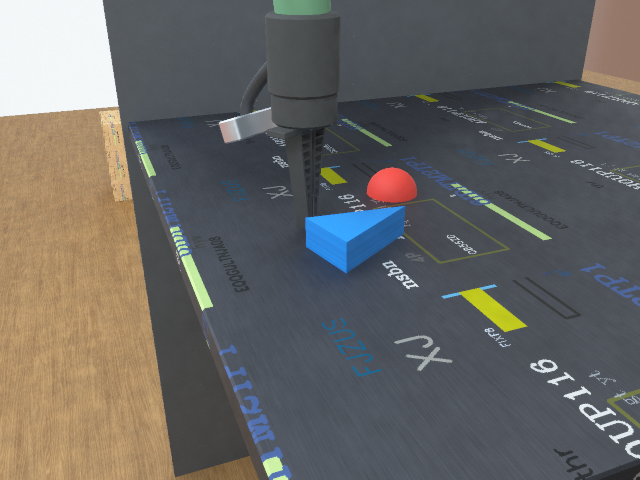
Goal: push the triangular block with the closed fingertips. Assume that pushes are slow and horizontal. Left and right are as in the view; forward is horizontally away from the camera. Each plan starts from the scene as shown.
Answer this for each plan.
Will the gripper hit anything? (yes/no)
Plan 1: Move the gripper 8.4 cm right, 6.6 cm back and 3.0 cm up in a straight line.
yes
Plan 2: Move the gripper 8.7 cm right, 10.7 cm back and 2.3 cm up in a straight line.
yes
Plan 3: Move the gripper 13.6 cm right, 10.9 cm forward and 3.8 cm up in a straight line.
no
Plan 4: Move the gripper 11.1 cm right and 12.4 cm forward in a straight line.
yes
